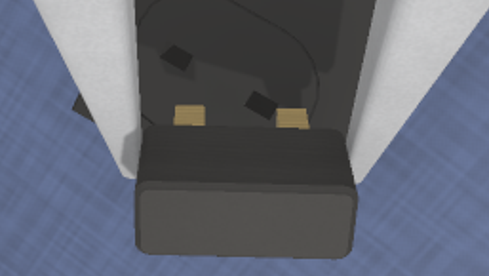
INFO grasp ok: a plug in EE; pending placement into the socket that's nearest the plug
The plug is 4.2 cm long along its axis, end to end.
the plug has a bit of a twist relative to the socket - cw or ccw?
ccw
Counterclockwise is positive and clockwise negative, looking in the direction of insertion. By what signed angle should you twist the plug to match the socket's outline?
-24°
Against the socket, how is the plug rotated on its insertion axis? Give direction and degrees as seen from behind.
Anticlockwise 24°
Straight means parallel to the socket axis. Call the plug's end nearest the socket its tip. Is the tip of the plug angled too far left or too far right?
Too far left
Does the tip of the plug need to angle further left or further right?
Further right
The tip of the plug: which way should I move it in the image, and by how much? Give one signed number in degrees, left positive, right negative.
-14°
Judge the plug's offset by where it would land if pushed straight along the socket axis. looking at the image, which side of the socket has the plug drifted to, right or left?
right
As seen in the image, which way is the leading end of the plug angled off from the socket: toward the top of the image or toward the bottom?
top
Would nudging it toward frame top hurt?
No
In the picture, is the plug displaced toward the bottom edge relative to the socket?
Yes
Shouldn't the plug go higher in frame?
Yes
